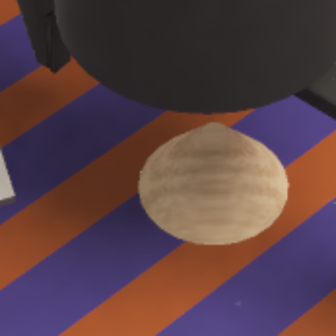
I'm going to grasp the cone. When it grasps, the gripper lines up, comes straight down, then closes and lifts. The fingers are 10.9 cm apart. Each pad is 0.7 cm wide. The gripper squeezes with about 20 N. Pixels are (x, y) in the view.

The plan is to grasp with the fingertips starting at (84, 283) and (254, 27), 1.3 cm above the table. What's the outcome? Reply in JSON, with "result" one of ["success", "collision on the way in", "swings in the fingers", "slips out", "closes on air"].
{"result": "slips out"}
